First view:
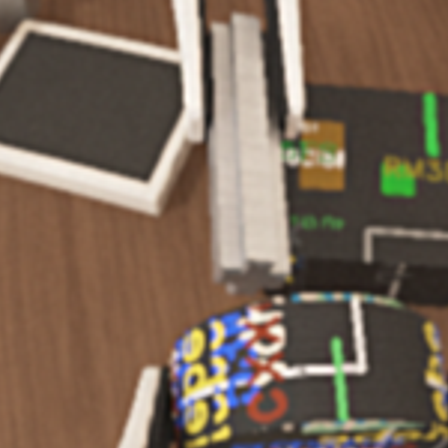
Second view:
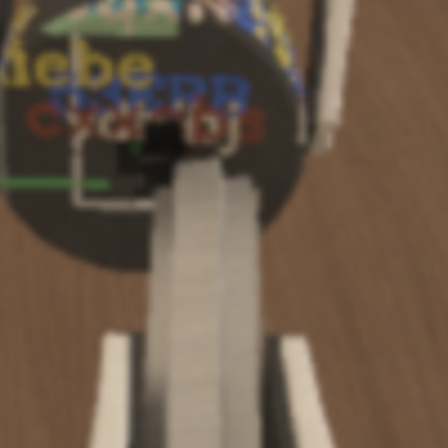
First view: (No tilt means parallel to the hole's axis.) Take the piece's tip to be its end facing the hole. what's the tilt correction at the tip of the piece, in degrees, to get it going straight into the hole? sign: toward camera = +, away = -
-3°
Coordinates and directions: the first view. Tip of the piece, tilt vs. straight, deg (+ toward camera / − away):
3°
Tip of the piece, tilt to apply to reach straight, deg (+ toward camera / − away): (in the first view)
-3°
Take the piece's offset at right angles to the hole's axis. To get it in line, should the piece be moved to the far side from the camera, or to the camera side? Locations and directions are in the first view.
To the far side from the camera, 3 mm.
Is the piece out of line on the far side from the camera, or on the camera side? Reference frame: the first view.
On the camera side, 3 mm.
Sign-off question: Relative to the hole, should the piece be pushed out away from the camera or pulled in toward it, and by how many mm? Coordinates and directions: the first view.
Out away from the camera, 3 mm
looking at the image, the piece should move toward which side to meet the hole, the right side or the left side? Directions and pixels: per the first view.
the right side
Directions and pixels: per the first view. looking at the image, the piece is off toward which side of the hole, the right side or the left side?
the left side
